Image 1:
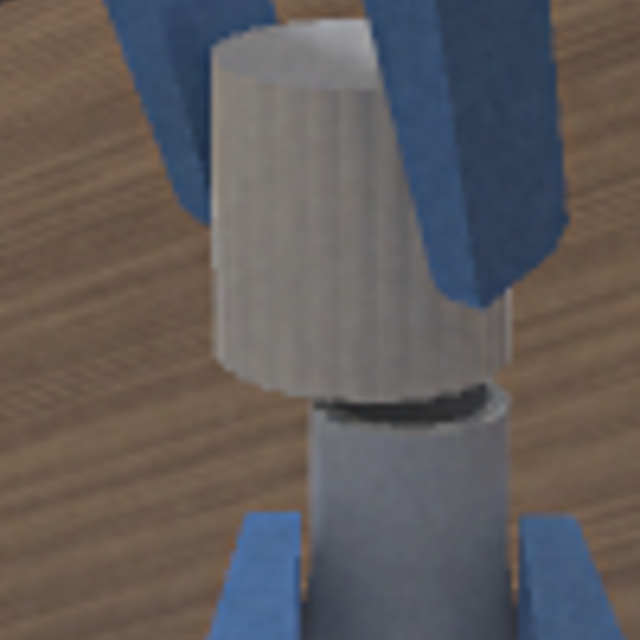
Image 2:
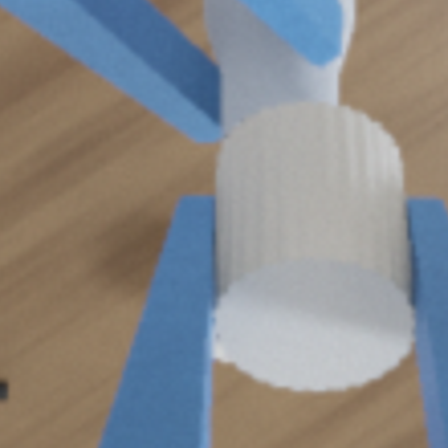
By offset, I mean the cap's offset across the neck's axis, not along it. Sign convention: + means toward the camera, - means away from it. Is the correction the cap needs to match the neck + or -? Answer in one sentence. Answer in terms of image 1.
The correction is +.
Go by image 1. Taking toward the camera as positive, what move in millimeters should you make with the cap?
1.1 mm
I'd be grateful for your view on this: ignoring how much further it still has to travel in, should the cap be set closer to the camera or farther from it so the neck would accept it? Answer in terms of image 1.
closer
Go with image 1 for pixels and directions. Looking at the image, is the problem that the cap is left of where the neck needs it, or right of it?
It's left of it.
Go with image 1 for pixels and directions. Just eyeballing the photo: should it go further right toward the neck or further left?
It should go further right.
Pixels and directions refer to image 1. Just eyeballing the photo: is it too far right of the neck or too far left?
It's too far left.
